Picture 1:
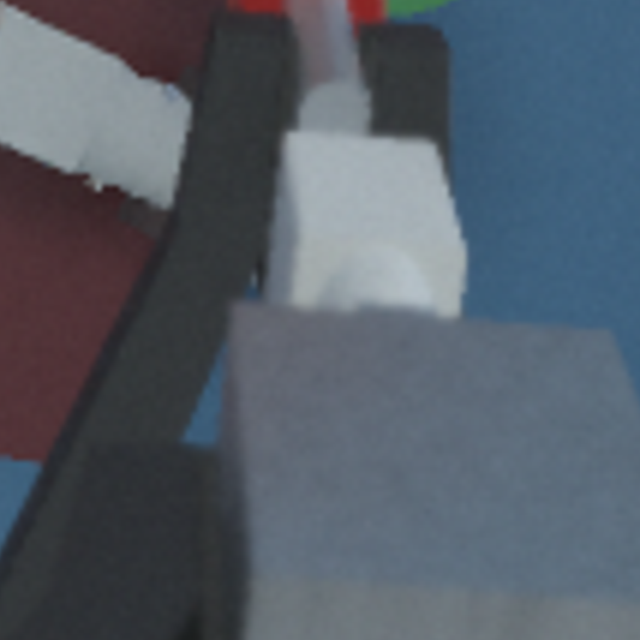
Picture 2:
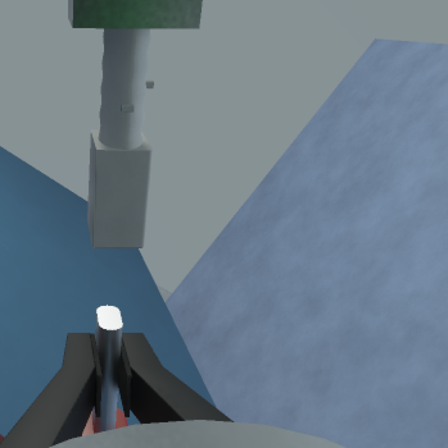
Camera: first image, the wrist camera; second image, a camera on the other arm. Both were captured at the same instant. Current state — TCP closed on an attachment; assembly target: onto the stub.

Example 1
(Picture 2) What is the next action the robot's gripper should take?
It's lined up and straight, so push it straight on.

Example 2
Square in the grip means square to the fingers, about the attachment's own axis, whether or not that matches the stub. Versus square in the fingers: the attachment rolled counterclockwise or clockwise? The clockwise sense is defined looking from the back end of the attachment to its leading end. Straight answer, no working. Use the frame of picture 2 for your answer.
clockwise

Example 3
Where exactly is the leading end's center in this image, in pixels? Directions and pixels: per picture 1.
(347, 247)

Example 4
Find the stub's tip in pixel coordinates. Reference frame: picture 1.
(330, 151)

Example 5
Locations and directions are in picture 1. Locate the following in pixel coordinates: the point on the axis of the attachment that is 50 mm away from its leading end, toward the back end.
(402, 545)

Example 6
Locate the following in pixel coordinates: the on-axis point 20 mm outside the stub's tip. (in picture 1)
(344, 237)

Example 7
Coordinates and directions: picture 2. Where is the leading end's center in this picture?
(114, 233)

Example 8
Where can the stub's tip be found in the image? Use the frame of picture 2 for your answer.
(109, 317)

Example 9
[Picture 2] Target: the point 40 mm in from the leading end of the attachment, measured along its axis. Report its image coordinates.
(125, 50)

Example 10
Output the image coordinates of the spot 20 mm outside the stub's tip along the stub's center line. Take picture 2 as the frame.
(113, 243)

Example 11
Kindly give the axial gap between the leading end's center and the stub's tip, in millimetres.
22.5 mm

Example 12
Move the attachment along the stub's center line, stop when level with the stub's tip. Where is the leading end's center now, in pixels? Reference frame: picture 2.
(109, 316)

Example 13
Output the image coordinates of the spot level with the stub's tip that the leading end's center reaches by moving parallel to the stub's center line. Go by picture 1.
(330, 149)
